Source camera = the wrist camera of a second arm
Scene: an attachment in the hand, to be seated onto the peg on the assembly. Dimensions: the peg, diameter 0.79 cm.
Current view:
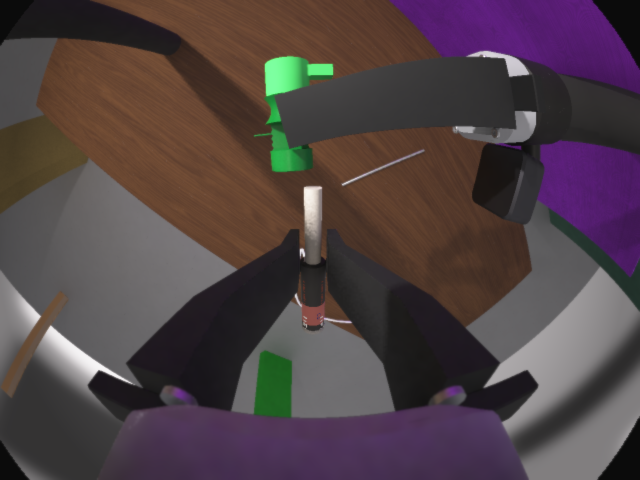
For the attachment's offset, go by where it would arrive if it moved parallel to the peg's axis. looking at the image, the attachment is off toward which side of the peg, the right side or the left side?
the left side
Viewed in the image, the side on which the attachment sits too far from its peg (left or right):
Left
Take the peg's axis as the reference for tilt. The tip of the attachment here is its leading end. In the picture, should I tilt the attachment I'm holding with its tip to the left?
Yes
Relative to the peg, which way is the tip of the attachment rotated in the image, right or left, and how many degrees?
Right, 3 degrees
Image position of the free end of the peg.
(313, 187)
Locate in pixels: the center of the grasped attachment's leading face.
(292, 169)
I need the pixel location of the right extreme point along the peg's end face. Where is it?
(322, 187)
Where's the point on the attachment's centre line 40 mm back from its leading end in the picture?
(287, 79)
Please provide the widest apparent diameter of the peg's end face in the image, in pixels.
18 px
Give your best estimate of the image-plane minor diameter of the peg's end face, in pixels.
4 px
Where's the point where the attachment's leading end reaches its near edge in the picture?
(291, 171)
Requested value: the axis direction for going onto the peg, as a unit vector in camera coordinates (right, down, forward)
[0.00, 0.90, 0.43]
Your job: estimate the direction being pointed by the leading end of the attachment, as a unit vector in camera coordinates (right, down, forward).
[0.05, 0.90, 0.43]
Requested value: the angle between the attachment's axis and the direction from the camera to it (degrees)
83 degrees
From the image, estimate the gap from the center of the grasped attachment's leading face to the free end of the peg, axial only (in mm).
8.1 mm
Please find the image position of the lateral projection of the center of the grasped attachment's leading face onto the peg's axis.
(313, 169)
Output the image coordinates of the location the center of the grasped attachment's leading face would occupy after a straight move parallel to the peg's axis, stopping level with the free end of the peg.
(293, 187)
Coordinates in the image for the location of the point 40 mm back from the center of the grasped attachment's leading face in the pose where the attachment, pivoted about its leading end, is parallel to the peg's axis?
(291, 79)
